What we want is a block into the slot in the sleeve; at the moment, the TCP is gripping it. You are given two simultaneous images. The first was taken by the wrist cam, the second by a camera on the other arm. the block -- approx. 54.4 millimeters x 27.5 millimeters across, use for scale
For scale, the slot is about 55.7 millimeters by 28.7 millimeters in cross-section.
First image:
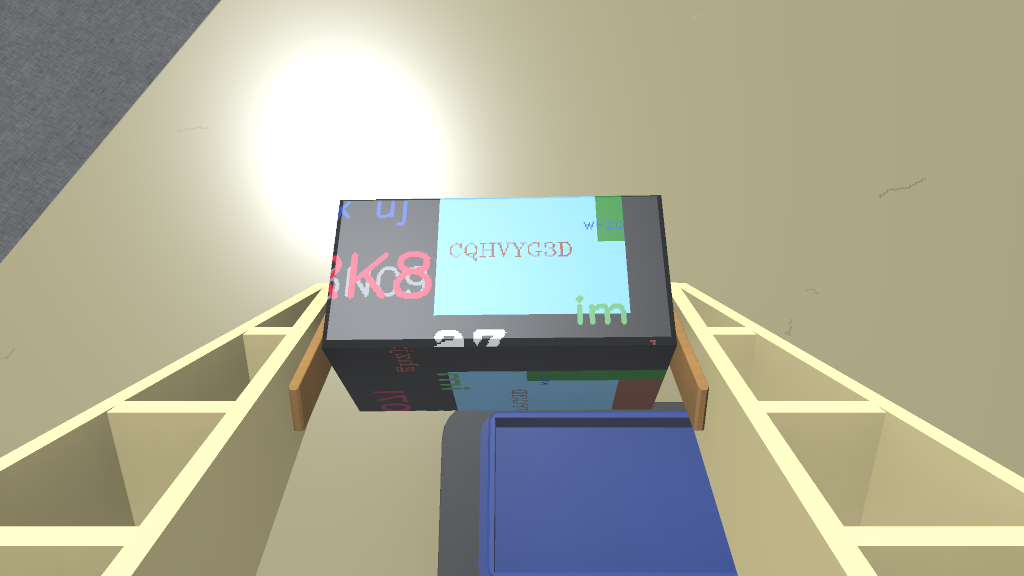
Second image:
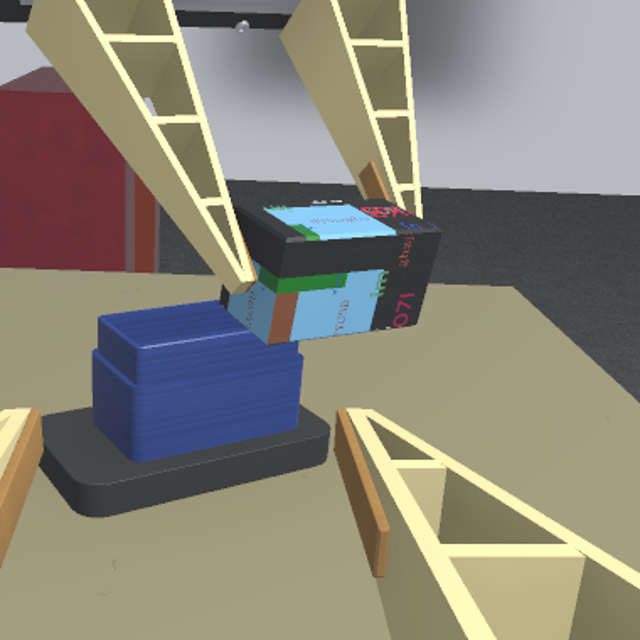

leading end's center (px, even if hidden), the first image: [505, 344]
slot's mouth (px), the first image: [640, 492]
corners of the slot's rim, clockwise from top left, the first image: [495, 417], [777, 417], [796, 572], [493, 572]
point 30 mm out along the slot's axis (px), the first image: [670, 471]
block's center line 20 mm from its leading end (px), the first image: [501, 298]
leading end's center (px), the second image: [318, 316]
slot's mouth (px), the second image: [199, 319]
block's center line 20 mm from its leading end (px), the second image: [331, 254]
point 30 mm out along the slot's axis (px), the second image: [203, 225]
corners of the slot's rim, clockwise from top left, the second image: [100, 316], [250, 296], [298, 322], [139, 346]
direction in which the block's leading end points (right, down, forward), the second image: [-0.12, 0.85, 0.51]
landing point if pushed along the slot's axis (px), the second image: [316, 336]
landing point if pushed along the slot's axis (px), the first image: [505, 353]
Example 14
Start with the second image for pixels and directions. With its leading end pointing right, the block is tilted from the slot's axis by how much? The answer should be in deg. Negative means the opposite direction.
-5
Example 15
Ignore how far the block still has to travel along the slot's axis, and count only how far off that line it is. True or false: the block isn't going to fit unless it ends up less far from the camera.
False
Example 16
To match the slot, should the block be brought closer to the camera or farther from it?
Farther
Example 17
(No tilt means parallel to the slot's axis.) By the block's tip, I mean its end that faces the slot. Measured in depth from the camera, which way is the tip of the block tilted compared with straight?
Away from the camera
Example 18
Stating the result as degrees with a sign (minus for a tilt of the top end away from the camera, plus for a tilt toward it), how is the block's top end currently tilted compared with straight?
+5°
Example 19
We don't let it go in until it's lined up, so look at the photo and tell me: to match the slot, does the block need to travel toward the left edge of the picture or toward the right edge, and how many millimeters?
Toward the left edge, 36.6 mm
